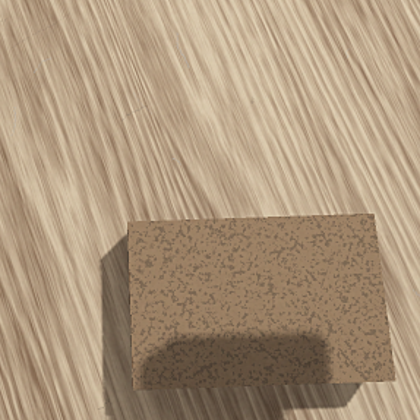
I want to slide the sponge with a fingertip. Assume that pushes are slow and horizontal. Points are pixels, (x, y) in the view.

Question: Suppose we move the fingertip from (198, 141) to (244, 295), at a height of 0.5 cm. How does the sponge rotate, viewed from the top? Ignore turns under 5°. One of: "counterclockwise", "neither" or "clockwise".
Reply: neither
